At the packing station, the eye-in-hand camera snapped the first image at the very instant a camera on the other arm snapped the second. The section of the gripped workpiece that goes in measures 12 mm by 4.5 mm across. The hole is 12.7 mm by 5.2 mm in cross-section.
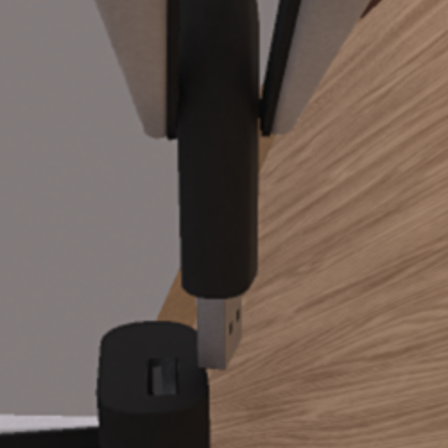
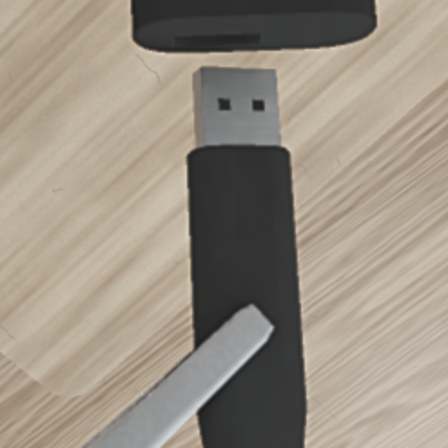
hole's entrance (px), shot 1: (163, 375)
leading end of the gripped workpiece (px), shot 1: (220, 353)
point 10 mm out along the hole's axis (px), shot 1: (160, 316)
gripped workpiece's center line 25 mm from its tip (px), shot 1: (219, 198)
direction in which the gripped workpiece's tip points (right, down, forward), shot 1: [0.02, 0.90, 0.43]
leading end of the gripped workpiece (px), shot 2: (234, 70)
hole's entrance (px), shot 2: (217, 40)
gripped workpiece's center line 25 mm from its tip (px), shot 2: (243, 240)
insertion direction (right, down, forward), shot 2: [-0.04, -0.97, 0.25]
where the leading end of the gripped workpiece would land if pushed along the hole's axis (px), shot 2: (233, 56)
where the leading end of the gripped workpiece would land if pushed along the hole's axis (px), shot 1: (220, 365)
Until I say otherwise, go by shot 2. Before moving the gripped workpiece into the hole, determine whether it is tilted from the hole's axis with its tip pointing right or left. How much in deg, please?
0.0 degrees
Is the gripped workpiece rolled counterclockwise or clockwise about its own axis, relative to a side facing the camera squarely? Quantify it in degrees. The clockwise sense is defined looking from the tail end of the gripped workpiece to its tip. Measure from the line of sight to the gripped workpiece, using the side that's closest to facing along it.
20.8 degrees clockwise
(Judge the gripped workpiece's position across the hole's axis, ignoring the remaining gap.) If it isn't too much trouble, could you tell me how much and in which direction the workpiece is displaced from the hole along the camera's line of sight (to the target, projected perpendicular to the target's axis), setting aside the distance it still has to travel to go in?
9 mm away from the camera
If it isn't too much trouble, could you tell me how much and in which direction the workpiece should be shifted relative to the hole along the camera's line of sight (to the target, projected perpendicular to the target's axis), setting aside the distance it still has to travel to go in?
9 mm toward the camera
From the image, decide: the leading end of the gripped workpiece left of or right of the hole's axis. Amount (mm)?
2 mm right
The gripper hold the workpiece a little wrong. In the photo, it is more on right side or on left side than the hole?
Right side
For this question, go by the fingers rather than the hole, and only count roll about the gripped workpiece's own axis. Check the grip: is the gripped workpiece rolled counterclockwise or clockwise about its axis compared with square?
clockwise
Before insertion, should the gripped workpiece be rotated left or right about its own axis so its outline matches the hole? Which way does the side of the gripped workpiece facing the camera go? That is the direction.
left
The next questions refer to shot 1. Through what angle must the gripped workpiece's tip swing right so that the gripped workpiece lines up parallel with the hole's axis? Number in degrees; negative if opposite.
0.0
